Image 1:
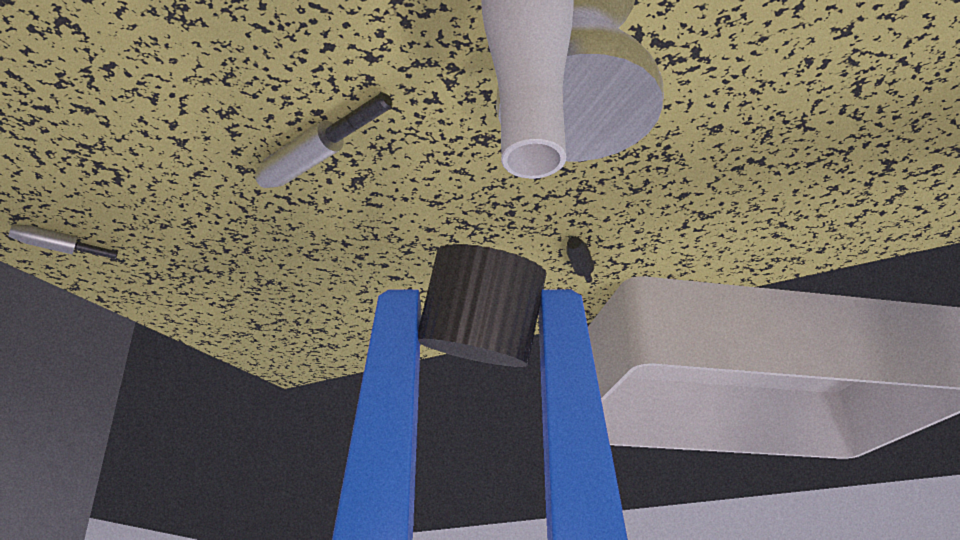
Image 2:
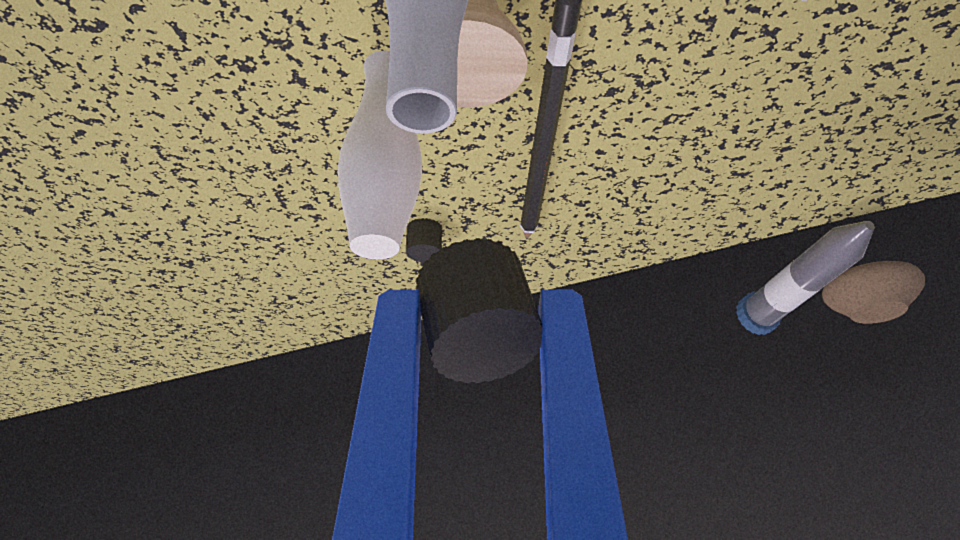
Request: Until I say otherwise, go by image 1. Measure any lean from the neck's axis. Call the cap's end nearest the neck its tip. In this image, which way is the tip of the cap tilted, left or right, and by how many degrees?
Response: Right, 13 degrees
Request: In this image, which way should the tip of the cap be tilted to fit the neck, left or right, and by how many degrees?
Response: Left, 13 degrees
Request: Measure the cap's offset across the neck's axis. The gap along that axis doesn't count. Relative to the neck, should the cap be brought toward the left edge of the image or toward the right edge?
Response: It should be brought toward the right edge.
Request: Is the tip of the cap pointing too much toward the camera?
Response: Yes
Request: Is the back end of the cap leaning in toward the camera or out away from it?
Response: away
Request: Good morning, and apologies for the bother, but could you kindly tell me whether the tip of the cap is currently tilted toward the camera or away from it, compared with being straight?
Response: Toward
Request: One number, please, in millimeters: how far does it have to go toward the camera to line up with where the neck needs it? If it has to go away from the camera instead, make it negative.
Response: -9 mm
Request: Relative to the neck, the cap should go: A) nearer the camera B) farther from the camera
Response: B
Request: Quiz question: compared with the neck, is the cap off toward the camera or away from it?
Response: Toward it
